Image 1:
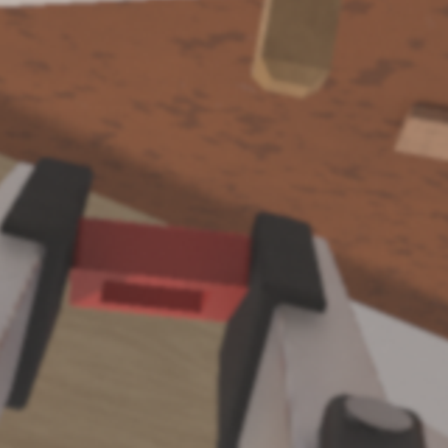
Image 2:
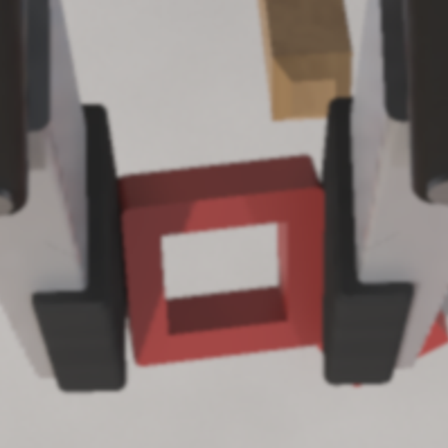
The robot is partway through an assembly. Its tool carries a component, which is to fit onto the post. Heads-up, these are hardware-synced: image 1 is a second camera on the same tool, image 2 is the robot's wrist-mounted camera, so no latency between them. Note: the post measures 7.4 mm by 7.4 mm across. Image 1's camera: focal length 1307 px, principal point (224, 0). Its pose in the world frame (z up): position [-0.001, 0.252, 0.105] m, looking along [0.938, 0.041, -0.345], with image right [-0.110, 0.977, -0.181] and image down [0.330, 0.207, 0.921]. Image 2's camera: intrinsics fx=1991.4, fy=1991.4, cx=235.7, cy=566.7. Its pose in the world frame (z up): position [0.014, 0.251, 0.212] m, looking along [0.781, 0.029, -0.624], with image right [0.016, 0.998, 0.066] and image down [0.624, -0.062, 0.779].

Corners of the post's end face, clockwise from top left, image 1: (271, 79), (309, 87), (302, 97), (266, 89)
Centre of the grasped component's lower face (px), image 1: (159, 246)
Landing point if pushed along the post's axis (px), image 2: (204, 104)
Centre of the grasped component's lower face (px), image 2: (217, 243)

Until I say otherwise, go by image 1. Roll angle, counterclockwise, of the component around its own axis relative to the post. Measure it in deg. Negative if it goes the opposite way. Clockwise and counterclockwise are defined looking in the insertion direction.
0.0

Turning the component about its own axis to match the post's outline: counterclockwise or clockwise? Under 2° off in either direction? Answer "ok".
ok

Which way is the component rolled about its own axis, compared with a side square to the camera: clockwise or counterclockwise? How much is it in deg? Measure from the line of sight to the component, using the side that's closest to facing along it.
Clockwise, 3.0°
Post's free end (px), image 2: (313, 98)
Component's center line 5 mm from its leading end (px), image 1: (154, 296)

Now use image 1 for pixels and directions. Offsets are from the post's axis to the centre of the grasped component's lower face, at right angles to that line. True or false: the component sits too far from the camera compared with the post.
False

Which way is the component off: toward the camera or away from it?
Toward the camera, 1 mm.
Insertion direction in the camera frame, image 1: [0.18, -0.92, 0.35]

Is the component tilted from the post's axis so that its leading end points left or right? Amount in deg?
Left, 5.6°
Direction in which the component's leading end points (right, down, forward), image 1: [0.08, -0.90, 0.43]
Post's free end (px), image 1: (287, 88)
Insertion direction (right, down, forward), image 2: [-0.07, -0.78, 0.62]
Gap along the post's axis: 19 mm

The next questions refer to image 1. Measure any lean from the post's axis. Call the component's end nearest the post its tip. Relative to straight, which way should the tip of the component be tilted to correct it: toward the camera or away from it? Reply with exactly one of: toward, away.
toward
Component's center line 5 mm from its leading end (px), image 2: (226, 279)
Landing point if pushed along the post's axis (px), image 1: (194, 69)
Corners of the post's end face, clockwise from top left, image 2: (291, 82), (336, 79), (334, 115), (291, 117)
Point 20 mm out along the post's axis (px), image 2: (334, 246)
